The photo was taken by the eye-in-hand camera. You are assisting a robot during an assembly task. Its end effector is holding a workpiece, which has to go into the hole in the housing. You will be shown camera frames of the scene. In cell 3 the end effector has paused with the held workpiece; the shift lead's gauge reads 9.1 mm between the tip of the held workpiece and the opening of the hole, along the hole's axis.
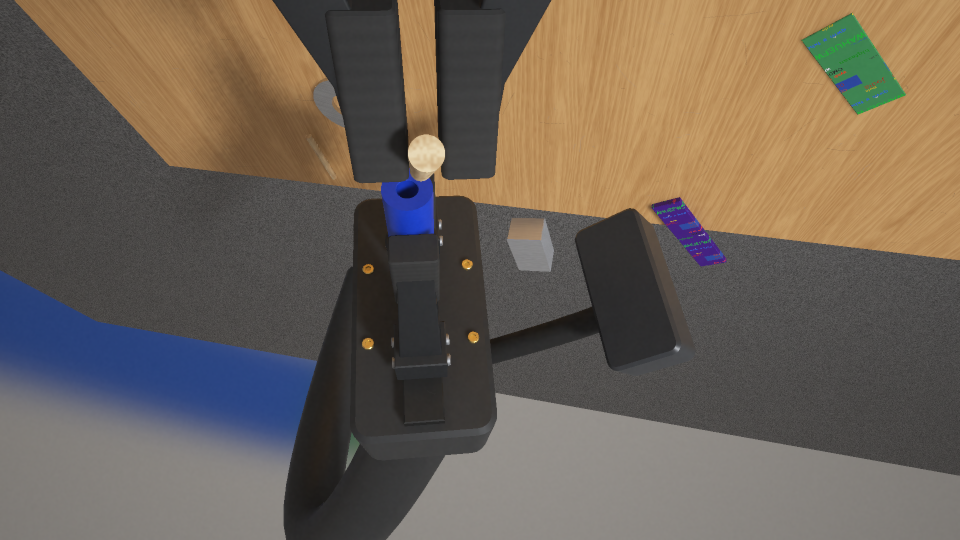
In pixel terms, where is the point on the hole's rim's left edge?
(396, 189)
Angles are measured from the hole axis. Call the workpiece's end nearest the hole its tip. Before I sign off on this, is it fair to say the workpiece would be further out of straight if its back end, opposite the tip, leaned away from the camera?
No
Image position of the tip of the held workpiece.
(420, 170)
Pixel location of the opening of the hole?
(407, 188)
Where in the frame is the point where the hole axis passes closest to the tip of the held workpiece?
(405, 169)
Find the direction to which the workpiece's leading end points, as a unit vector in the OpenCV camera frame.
[-0.12, -0.14, 0.98]
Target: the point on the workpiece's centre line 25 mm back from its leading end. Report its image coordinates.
(422, 165)
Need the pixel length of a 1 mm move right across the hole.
3.5
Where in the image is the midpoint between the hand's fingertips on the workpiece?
(424, 157)
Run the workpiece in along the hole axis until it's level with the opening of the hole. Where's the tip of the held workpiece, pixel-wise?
(421, 189)
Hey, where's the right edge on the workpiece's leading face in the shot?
(431, 169)
